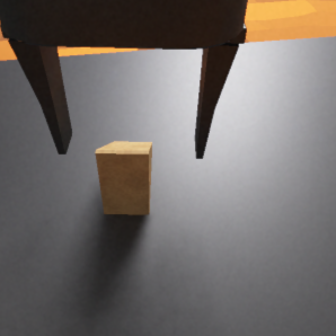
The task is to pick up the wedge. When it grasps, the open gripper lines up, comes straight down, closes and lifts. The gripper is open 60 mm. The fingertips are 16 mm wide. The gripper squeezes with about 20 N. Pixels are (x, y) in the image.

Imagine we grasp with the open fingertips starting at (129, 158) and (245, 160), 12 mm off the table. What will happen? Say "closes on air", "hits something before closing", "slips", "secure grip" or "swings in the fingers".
hits something before closing
